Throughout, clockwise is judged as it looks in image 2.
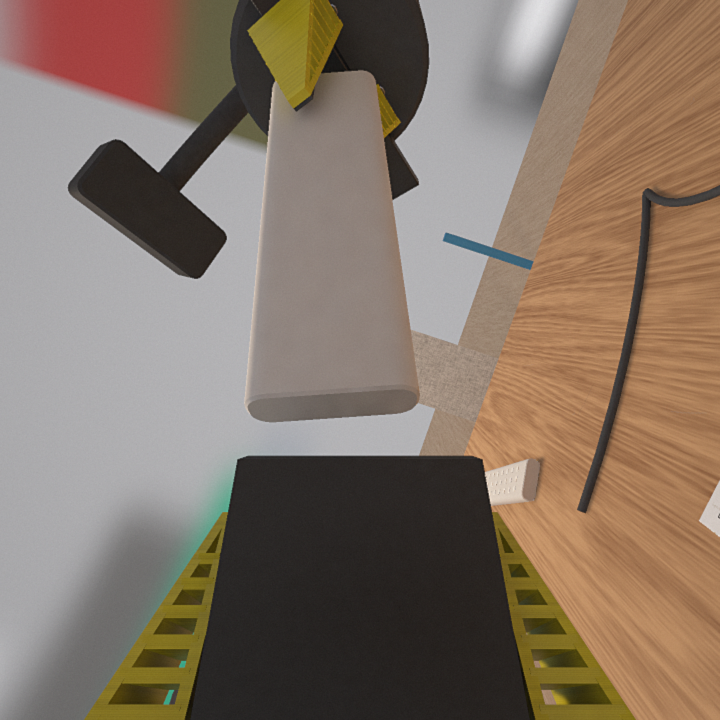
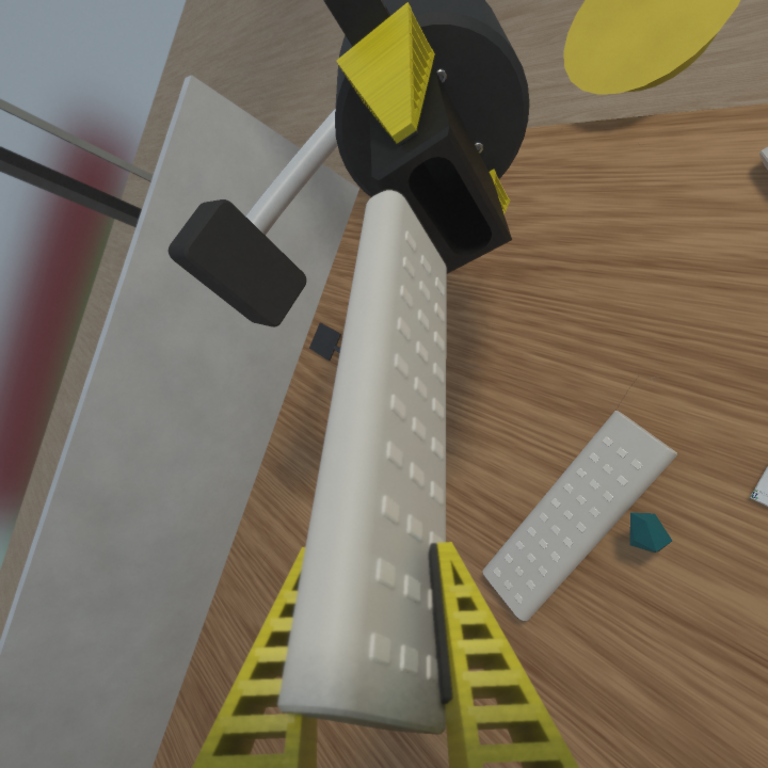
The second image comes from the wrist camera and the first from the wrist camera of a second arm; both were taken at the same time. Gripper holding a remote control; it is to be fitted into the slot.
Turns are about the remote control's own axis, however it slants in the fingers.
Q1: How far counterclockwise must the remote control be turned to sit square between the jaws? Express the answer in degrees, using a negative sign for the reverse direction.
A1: -31.4
